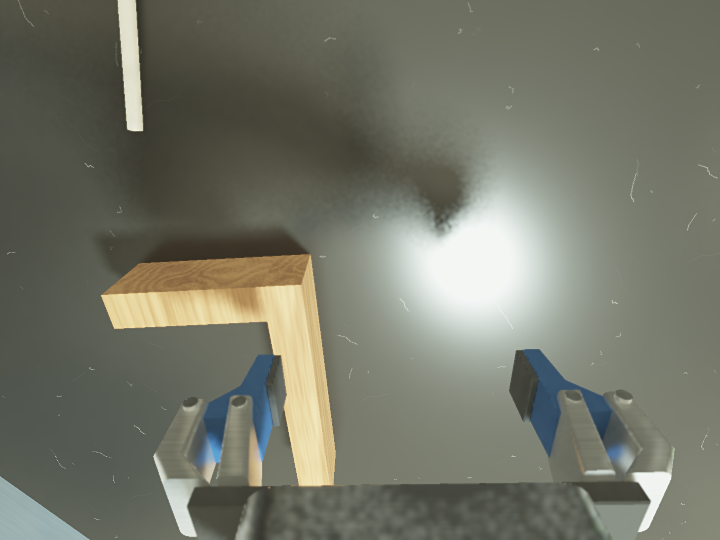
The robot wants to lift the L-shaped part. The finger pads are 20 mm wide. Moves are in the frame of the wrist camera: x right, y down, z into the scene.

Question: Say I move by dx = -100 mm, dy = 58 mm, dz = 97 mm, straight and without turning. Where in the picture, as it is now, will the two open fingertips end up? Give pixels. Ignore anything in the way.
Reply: (153, 427) and (290, 425)

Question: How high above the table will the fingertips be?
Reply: 7 mm

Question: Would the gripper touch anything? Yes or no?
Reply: Yes

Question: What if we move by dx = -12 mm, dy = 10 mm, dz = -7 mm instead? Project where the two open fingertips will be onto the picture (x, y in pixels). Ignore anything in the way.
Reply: (248, 407) and (486, 403)

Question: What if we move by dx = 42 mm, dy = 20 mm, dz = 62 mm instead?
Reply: (384, 381) and (546, 378)

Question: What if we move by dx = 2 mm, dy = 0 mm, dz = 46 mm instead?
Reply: (305, 350) and (479, 347)

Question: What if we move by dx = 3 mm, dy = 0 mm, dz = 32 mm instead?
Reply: (302, 356) and (490, 353)

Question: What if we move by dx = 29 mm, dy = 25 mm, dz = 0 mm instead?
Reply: (359, 441) and (588, 437)

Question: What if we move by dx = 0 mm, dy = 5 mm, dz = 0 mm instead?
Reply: (284, 388) and (511, 384)

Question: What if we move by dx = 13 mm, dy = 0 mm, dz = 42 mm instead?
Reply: (328, 352) and (506, 348)
